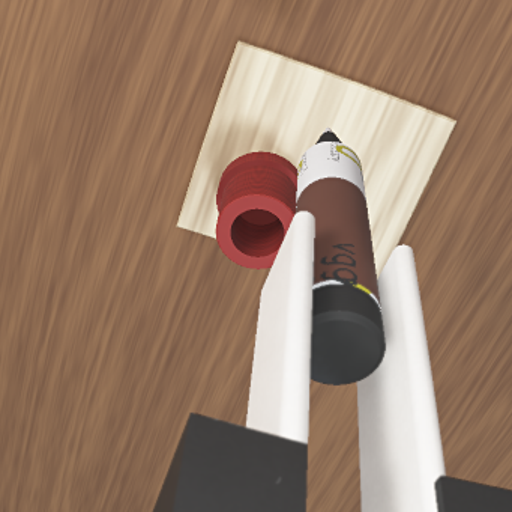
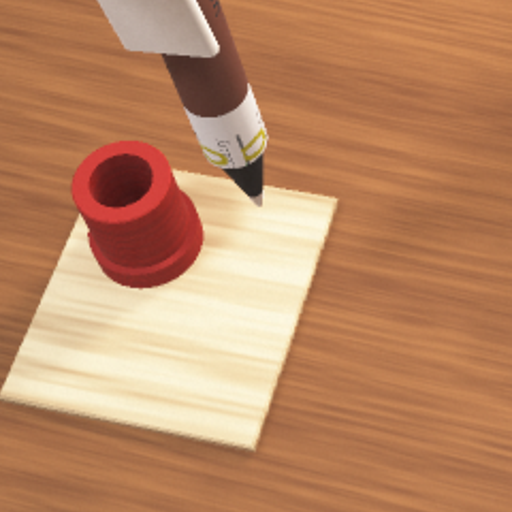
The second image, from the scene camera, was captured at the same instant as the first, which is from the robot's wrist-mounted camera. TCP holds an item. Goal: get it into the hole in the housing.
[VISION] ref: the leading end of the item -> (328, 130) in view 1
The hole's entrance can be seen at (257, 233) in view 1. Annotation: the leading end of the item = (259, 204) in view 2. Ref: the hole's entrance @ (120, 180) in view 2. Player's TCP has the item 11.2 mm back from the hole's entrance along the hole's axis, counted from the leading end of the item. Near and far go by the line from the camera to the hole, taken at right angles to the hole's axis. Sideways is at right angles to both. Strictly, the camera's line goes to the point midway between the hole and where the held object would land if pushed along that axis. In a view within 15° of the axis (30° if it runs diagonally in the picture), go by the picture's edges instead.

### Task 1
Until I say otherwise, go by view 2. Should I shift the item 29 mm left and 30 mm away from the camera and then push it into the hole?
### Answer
Not yet. Tilt the item's tail end 2° toward the camera, pivoting on its leading end. Then make that move, and guide it straight in.
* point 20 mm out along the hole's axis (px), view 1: (254, 267)
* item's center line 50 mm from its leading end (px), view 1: (332, 221)
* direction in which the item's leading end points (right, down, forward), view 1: [-0.02, -0.55, 0.83]
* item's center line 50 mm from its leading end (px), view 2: (208, 74)
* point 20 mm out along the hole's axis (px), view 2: (99, 135)
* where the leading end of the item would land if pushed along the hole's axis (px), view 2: (267, 228)
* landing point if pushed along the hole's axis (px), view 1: (326, 116)
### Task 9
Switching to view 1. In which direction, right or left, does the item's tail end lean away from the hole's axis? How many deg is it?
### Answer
left, 1°
